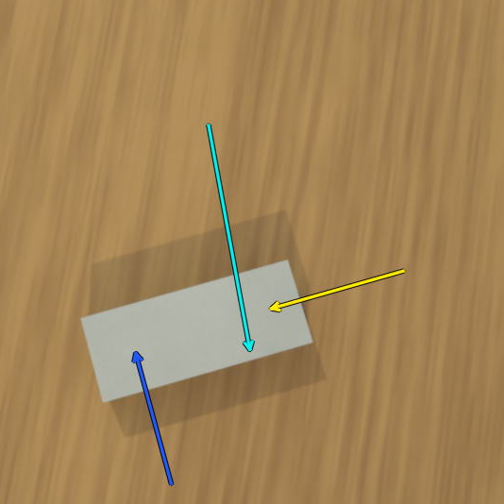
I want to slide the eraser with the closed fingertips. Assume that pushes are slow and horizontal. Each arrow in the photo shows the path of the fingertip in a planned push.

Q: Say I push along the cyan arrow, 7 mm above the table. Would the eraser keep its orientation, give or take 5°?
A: No
